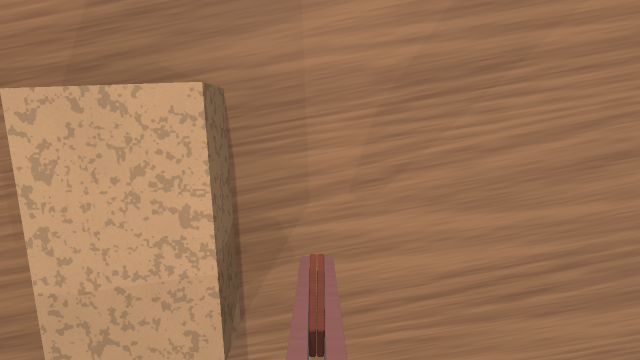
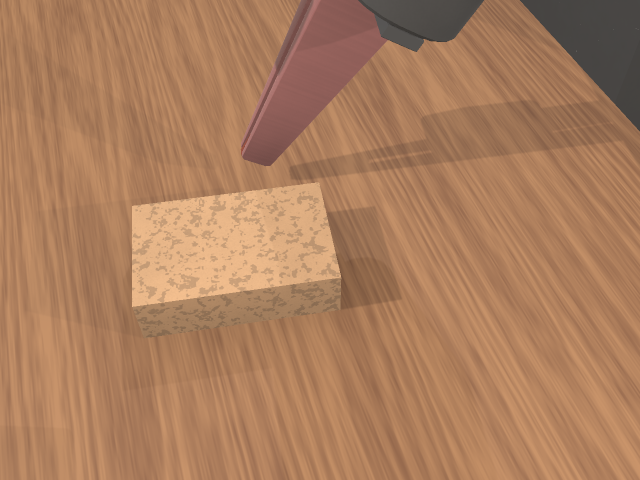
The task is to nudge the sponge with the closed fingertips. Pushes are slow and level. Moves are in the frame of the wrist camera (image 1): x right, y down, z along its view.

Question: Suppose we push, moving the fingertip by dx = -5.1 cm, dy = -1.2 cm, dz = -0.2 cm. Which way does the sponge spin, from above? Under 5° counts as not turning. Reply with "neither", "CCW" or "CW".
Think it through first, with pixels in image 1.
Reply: The push goes from [316, 268] to [168, 234].
In image 1, it goes mostly left.
The center of mass is at [138, 223]. Projected to the push's height, it's at [131, 227].
The push's line passes through the center of mass.
Pushing left, through the center of mass, slides it with almost no turn.
Answer: neither
